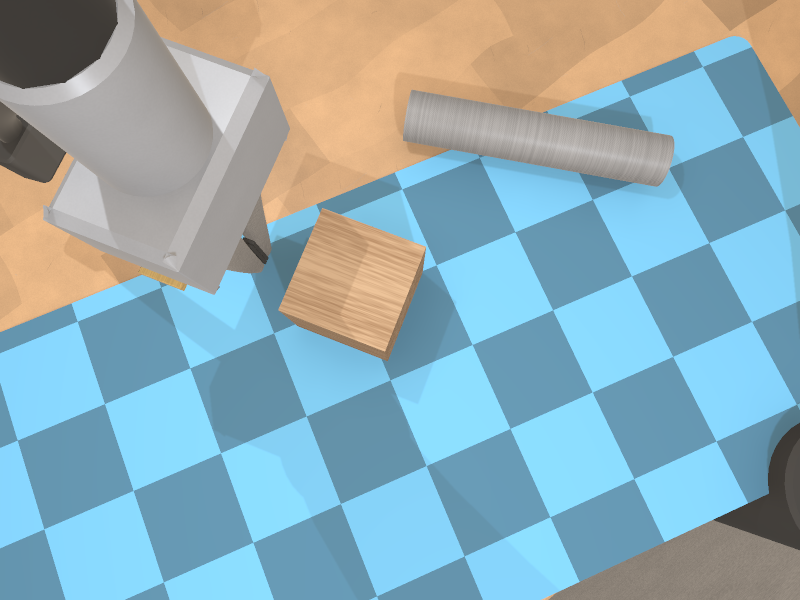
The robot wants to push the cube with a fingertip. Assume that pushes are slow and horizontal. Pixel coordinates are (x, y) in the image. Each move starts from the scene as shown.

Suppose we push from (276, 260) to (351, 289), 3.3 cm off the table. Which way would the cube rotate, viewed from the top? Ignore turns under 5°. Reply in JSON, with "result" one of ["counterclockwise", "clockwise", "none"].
{"result": "none"}

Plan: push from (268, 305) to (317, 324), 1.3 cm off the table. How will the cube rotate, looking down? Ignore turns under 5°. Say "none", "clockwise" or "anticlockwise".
anticlockwise

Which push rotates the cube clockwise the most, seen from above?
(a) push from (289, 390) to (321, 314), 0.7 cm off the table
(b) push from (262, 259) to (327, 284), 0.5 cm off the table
(a)

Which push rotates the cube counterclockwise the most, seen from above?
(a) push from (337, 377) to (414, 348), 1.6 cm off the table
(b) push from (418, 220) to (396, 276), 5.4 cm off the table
(a)

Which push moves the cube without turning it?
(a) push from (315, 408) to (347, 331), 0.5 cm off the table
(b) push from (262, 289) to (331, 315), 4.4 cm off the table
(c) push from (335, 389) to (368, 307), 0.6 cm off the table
(a)
